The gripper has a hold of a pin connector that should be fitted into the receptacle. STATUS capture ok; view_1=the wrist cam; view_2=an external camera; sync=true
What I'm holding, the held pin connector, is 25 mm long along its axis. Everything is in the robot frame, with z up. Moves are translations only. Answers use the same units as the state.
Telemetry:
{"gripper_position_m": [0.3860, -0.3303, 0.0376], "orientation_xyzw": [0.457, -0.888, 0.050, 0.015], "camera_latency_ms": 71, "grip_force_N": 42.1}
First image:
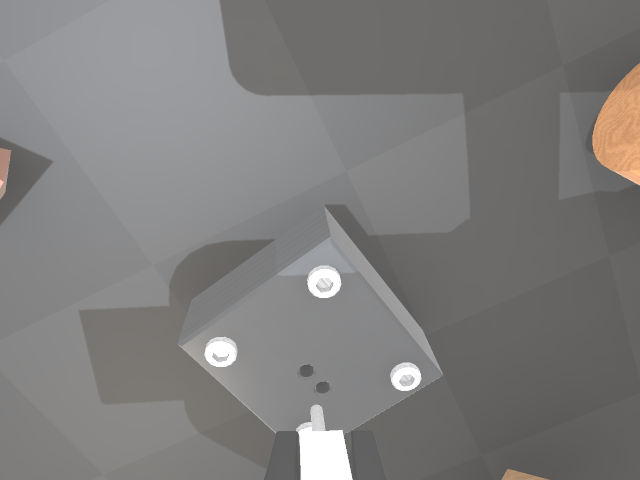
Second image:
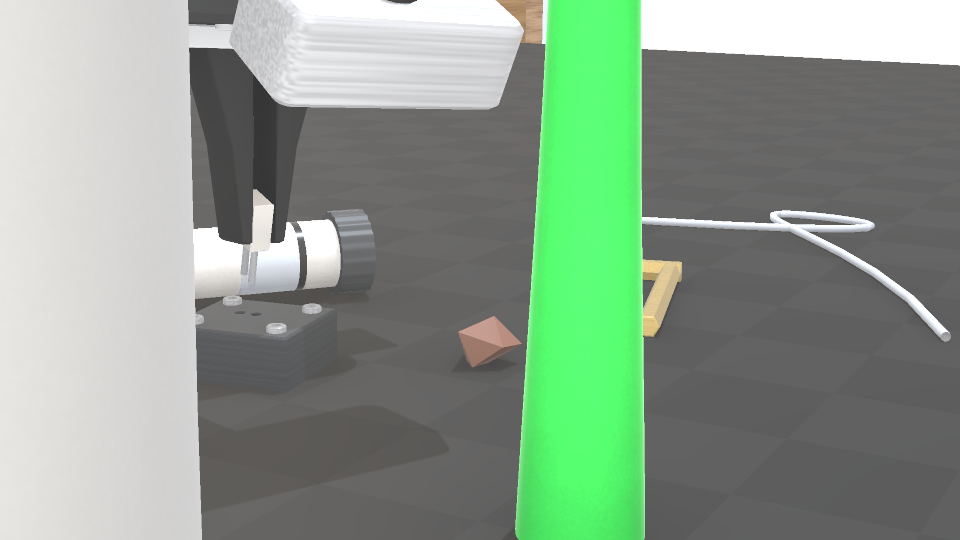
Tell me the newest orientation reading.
[0.457, -0.888, 0.050, 0.015]
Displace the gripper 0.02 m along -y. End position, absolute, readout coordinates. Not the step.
[0.3860, -0.3503, 0.0376]
